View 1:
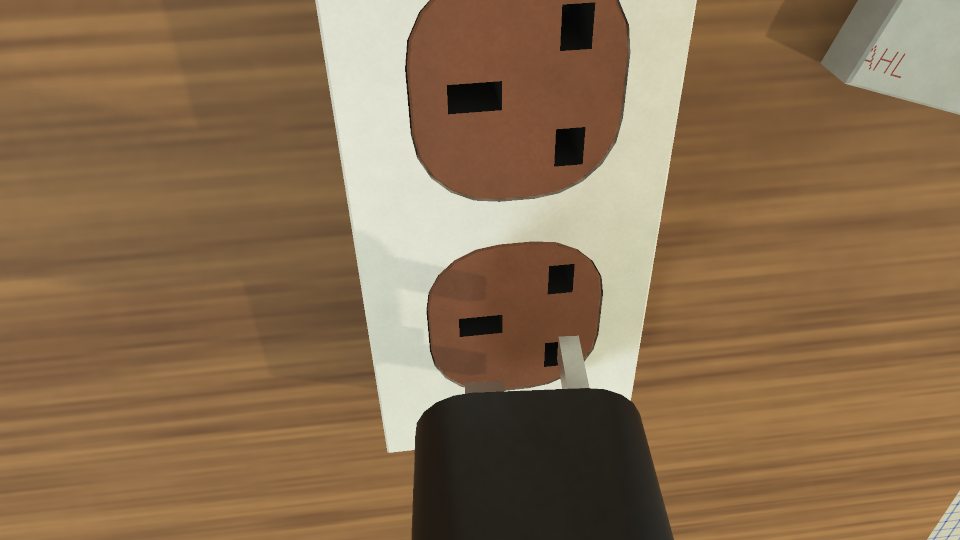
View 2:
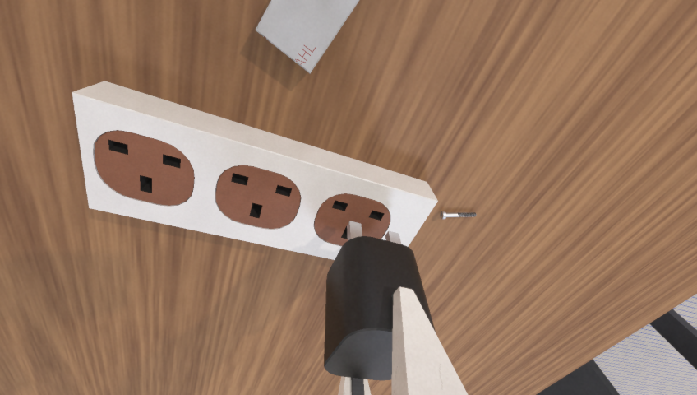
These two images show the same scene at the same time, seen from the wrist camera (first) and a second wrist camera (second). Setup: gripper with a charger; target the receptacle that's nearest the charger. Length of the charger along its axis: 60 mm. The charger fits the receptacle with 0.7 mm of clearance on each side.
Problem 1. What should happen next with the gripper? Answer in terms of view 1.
Swing the charger's rear end 5 degrees to the right, pivoting on its leading end. Shift the charger 2.1 mm to the right and 7.2 mm toward the viewer. Then guide it straight in.
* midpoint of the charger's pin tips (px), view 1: (519, 385)
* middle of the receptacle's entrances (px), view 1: (515, 322)
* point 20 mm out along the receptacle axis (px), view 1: (531, 392)
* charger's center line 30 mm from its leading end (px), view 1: (533, 510)
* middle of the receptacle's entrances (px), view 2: (352, 223)
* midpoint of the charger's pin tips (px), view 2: (366, 240)
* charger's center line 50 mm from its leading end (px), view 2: (376, 331)
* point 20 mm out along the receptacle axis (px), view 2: (355, 248)
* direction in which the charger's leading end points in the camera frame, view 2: [-0.03, -0.62, 0.78]
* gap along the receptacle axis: 11.3 mm
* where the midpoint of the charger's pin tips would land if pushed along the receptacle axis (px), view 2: (363, 227)
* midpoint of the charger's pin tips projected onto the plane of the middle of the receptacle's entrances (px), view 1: (511, 347)

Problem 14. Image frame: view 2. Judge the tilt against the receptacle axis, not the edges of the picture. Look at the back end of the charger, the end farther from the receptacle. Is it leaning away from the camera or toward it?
Away

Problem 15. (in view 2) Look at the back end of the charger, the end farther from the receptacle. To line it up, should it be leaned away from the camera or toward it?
Toward it
